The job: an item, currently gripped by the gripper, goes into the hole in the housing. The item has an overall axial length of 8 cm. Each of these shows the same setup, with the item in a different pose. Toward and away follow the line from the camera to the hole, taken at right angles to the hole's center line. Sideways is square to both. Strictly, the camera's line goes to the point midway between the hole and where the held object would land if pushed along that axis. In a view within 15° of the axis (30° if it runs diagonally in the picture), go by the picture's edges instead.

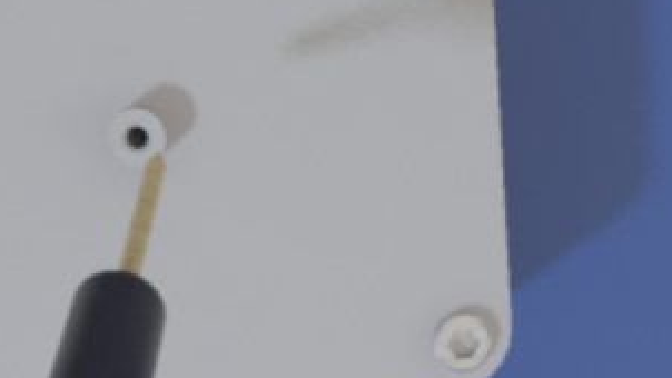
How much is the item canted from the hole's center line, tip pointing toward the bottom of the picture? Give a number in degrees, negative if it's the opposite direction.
-20
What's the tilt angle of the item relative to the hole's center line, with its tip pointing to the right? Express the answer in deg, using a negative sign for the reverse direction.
5
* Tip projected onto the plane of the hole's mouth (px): [164, 144]

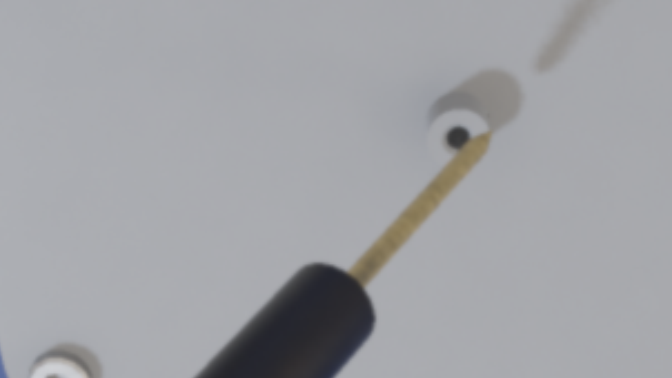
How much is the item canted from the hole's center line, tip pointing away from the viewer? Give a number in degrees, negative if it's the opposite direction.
-1
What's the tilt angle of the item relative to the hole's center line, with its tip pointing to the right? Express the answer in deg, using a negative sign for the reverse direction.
27
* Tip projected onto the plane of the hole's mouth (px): [490, 124]

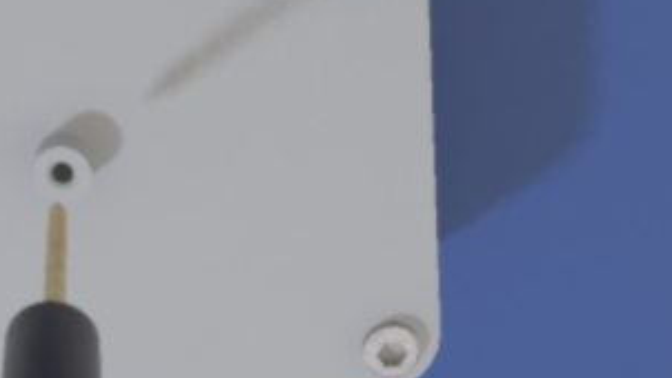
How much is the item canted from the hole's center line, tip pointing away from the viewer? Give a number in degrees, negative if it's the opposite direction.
2
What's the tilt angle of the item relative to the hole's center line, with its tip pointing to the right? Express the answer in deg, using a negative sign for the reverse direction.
-2
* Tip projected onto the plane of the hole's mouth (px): [62, 174]

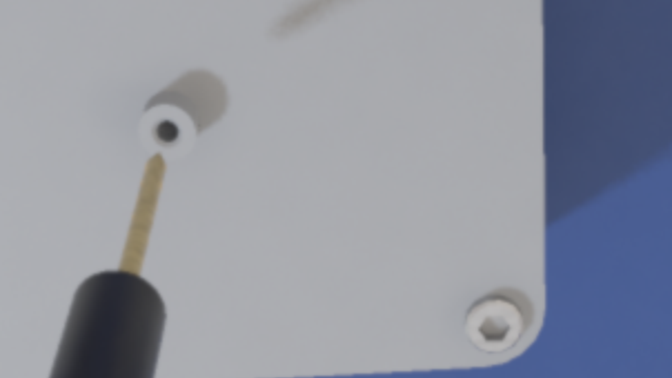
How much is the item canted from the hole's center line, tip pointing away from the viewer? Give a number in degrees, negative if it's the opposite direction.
-3
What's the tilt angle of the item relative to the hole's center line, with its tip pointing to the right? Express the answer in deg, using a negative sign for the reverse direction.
-1
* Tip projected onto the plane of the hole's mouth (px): [169, 120]

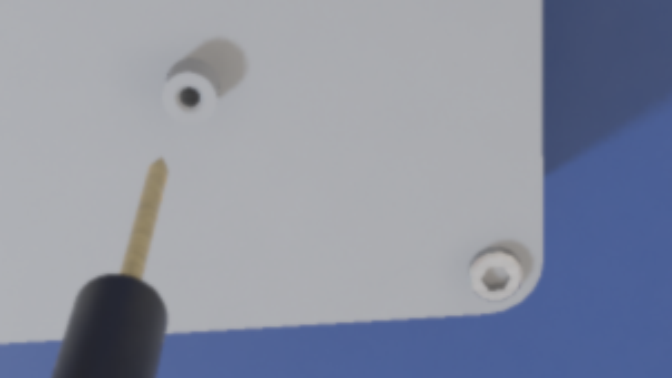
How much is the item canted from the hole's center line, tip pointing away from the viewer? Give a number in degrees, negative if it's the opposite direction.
0
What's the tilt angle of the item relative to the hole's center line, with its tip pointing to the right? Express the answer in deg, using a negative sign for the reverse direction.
0
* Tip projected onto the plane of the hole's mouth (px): [182, 73]

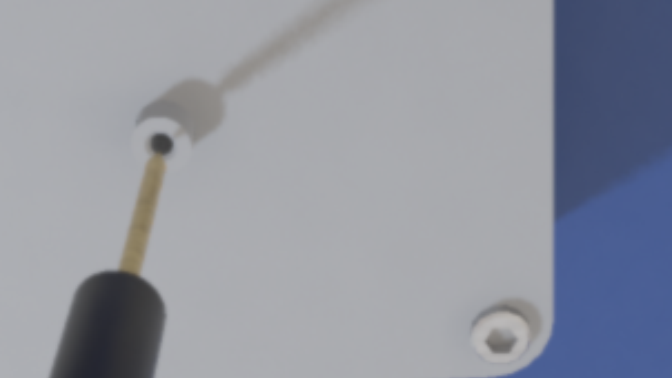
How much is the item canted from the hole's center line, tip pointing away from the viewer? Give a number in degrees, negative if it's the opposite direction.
0
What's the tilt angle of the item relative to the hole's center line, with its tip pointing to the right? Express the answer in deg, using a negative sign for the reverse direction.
0
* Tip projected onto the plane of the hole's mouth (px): [161, 146]

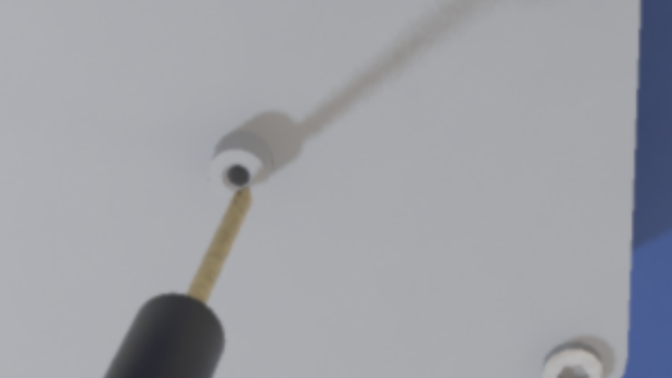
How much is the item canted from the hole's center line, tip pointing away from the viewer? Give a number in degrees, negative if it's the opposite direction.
3
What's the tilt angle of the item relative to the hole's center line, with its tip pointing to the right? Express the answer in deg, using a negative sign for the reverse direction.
4
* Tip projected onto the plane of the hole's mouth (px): [248, 186]

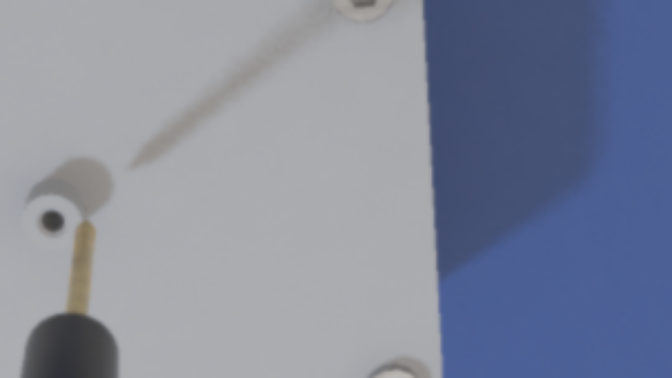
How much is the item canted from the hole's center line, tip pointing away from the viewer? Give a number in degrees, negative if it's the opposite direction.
3
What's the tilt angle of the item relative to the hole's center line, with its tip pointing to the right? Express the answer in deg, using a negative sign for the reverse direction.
-1
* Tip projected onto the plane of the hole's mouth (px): [87, 215]
